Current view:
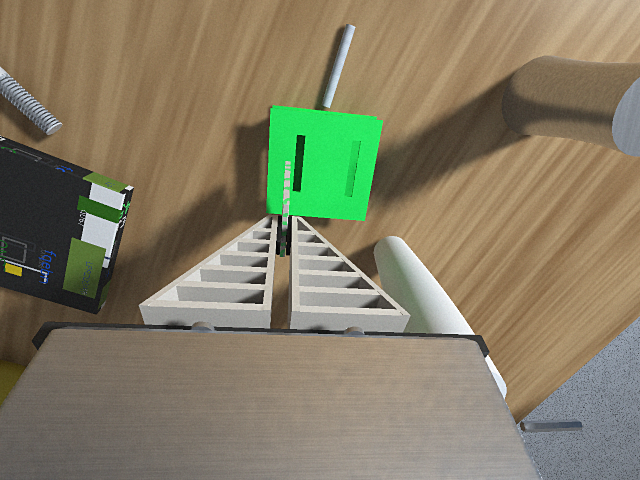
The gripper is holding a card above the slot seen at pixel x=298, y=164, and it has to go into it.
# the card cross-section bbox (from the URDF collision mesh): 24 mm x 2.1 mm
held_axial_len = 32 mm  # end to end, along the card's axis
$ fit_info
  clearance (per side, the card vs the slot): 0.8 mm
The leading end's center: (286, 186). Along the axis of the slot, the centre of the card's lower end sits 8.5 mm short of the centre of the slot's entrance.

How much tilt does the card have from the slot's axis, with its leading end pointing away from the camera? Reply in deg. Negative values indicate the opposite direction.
-12

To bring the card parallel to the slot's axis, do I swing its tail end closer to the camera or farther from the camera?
closer

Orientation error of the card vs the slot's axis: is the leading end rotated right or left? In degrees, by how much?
left, 1 deg

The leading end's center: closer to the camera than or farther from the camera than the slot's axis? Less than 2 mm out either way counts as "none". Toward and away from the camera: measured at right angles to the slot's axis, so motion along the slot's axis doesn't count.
farther

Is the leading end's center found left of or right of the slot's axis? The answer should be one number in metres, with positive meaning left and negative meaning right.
0.005
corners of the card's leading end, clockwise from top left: (285, 160), (290, 161), (286, 209), (282, 209)
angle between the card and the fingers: 0 deg
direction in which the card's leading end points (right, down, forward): [-0.05, -0.63, 0.77]
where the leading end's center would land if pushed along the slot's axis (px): (286, 180)
